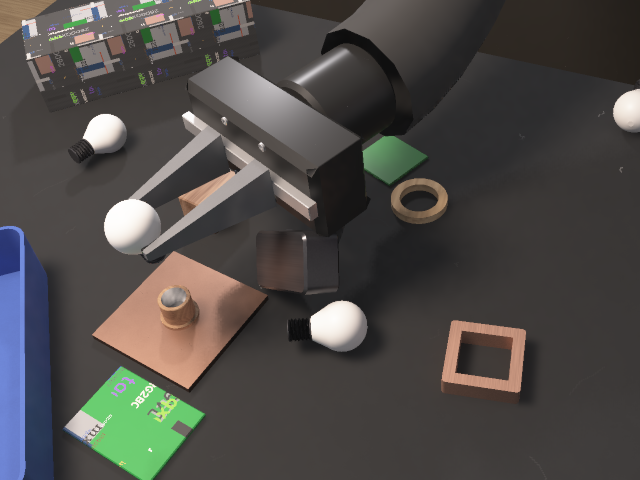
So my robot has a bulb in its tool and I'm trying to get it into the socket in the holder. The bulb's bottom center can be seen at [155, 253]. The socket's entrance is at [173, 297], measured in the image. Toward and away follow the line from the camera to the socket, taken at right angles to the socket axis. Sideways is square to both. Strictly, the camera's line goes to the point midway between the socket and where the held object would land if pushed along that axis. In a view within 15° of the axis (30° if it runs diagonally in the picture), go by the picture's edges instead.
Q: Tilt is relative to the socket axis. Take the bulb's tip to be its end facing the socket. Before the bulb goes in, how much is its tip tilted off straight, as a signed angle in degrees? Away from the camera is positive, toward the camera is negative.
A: +10°

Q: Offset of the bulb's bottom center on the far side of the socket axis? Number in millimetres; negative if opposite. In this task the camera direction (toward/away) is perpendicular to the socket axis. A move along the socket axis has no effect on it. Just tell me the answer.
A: 0.9

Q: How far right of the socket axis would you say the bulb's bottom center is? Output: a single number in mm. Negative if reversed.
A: -0.6

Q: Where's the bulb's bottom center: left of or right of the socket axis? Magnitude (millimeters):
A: left, 0.6 mm

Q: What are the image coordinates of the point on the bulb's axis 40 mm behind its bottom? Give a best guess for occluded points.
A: [126, 219]

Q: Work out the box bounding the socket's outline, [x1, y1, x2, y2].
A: [161, 287, 186, 307]

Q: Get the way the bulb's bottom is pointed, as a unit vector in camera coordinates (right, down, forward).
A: [0.20, 0.47, 0.86]

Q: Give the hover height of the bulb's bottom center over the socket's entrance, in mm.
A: 39.4 mm

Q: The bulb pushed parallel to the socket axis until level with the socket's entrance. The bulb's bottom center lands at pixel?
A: [172, 296]

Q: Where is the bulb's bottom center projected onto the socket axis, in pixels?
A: [157, 254]
